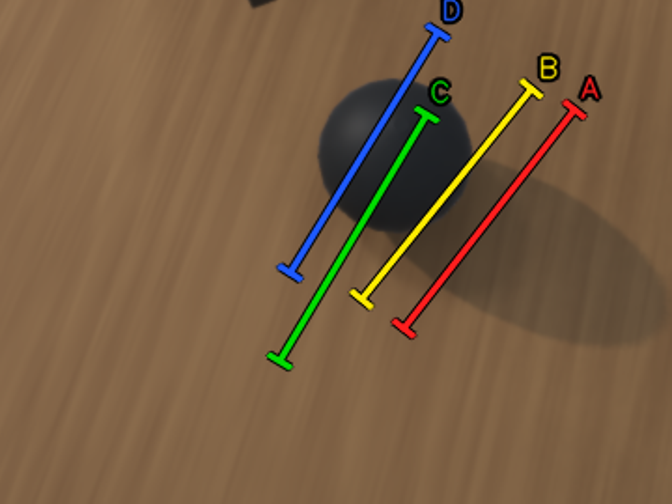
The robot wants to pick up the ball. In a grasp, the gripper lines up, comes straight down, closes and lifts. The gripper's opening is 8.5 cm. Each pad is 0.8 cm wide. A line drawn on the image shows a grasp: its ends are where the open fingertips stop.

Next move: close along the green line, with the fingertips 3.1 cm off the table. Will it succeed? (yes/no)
no
